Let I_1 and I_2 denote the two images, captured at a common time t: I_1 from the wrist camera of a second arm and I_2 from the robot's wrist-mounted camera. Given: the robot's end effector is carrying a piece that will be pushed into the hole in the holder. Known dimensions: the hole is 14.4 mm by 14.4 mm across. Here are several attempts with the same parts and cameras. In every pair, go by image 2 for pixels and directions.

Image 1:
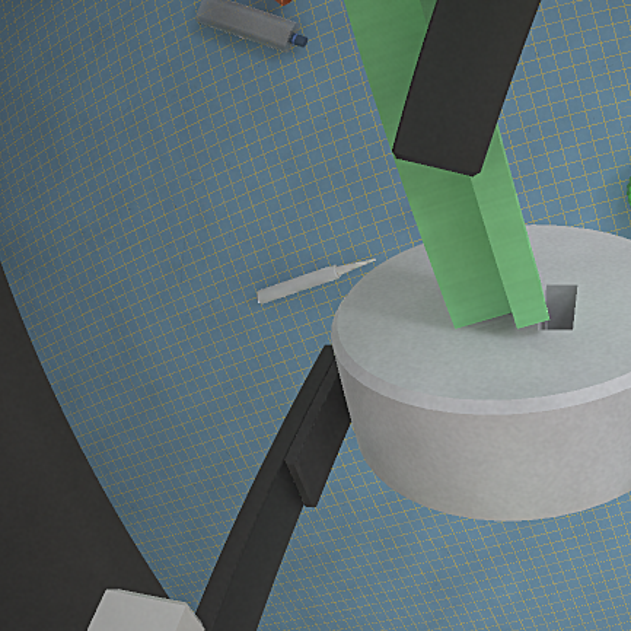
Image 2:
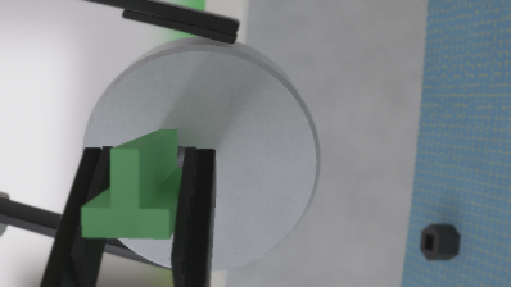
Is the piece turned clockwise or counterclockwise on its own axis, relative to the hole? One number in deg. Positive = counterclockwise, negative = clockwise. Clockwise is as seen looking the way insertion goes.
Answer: 11.7

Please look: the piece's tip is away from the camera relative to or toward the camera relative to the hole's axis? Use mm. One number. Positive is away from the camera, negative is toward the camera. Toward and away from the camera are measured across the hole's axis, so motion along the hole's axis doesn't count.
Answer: -4

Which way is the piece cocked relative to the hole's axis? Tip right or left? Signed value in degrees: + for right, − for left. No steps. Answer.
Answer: 4.6
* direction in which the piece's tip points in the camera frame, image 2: [-0.01, -0.15, 0.99]

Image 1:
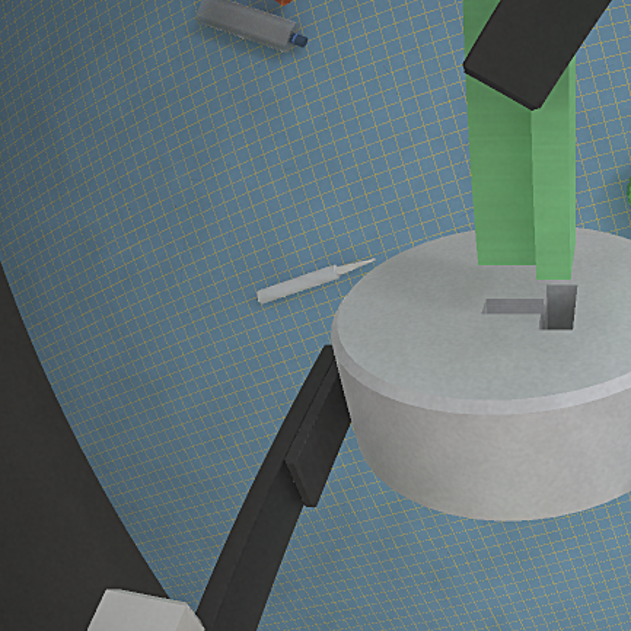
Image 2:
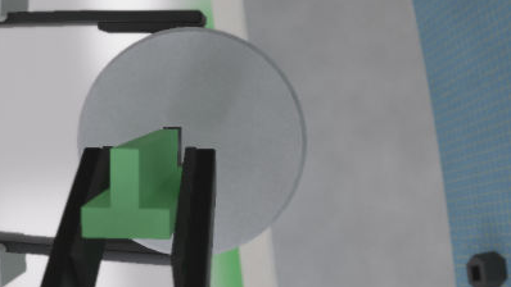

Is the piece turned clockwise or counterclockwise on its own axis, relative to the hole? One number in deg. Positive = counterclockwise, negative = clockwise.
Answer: 0.0

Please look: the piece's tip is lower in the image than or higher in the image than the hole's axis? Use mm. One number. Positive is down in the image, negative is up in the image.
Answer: 0

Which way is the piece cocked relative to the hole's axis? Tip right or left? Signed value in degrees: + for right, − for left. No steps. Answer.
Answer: 0.0
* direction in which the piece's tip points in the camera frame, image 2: [-0.01, -0.15, 0.99]

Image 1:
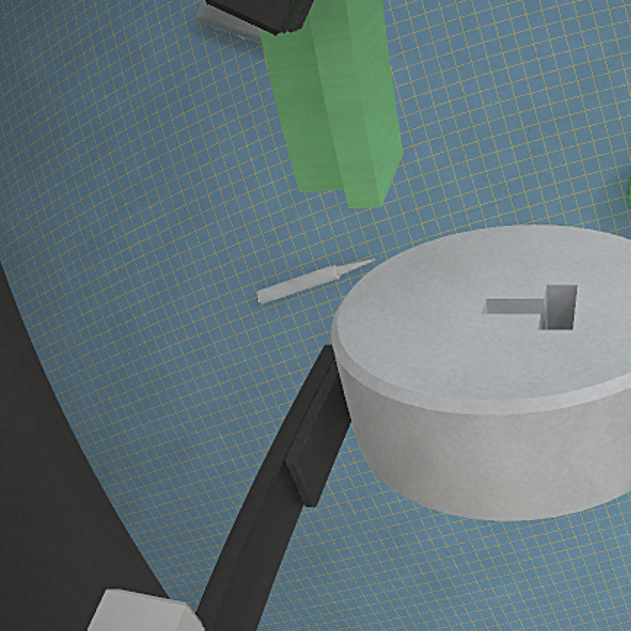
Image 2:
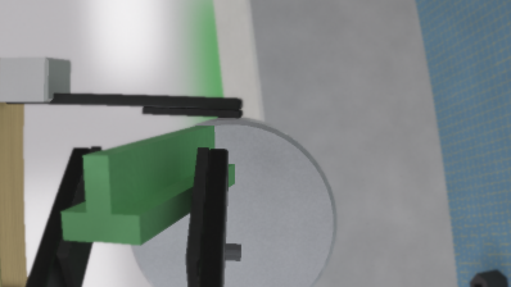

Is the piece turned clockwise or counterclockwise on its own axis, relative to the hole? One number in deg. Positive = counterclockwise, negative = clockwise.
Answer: 1.8

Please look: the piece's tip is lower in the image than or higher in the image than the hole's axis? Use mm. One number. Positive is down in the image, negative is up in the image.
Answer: -26

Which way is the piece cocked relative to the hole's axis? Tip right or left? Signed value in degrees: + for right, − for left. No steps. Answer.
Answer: 14.4
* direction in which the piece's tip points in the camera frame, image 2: [0.24, -0.18, 0.95]

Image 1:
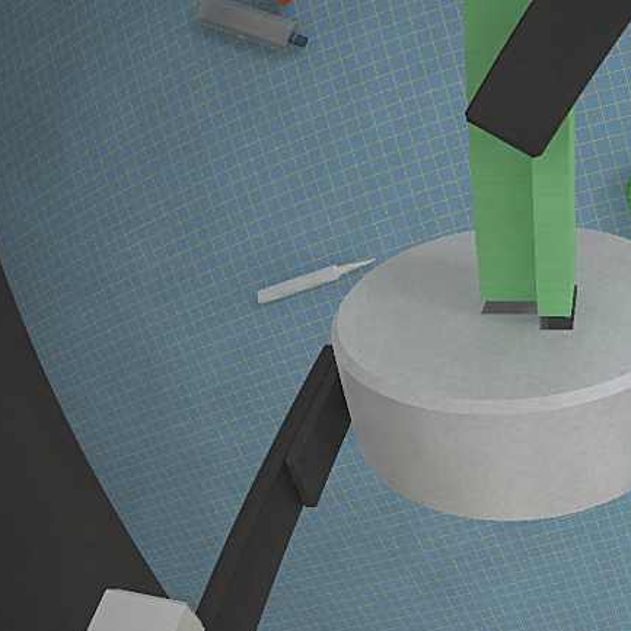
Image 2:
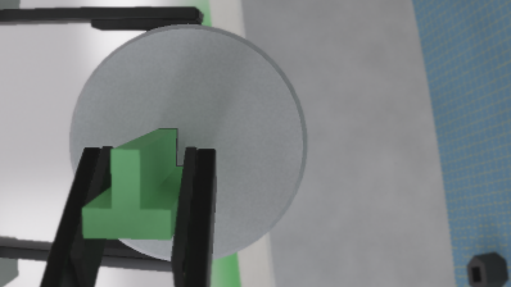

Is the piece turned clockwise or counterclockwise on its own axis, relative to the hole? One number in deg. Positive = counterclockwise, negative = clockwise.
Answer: 0.0

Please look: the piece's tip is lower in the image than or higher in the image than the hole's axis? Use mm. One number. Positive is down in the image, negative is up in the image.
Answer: 0

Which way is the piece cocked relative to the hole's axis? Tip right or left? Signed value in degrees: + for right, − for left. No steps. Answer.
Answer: -0.3
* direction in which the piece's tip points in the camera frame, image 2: [-0.02, -0.16, 0.99]

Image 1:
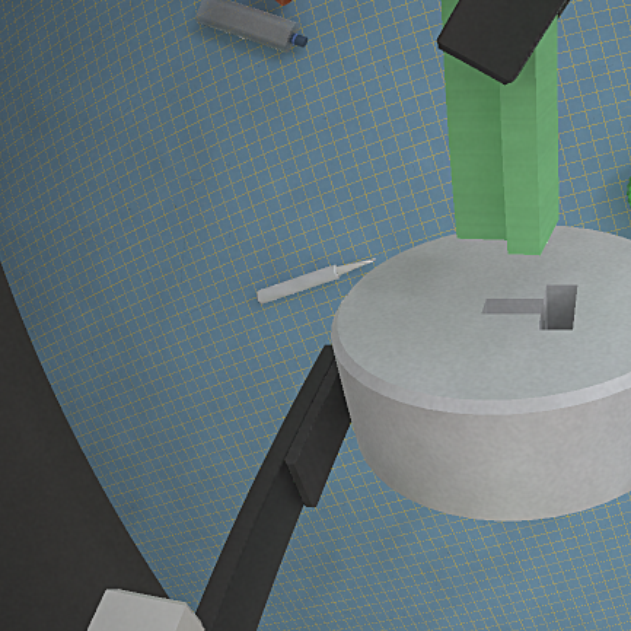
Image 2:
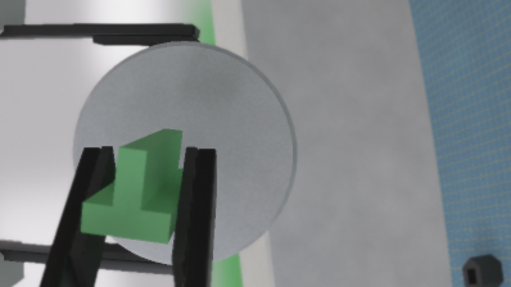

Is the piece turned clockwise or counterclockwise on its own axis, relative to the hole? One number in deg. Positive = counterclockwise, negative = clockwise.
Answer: -6.5

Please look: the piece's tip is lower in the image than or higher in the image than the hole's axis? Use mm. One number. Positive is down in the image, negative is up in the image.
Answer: -3

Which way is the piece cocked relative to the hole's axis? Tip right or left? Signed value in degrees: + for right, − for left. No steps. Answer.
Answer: 0.0
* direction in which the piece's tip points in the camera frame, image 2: [-0.01, -0.15, 0.99]

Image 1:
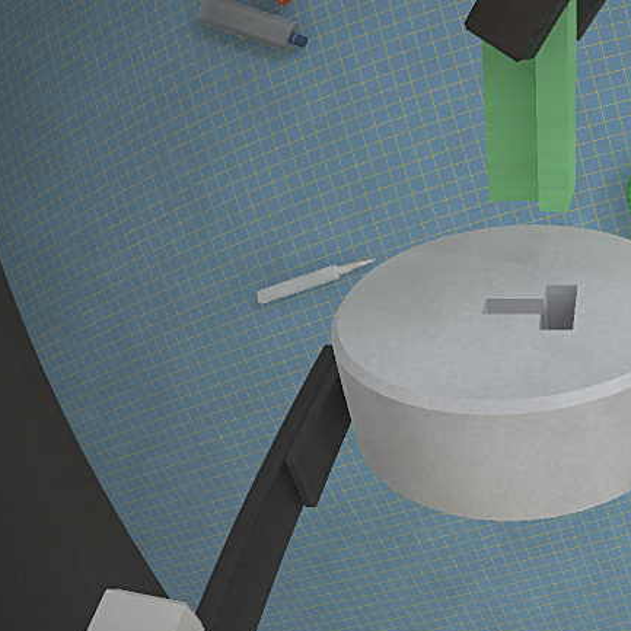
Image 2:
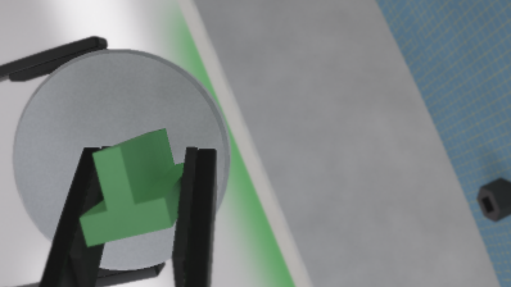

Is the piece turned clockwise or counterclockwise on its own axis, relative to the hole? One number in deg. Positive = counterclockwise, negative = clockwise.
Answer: -1.9

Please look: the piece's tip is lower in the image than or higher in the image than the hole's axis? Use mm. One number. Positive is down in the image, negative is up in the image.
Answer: -6

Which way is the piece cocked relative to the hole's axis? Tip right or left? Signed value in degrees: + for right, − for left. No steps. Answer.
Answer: 0.0
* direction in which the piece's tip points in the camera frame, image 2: [-0.01, -0.15, 0.99]
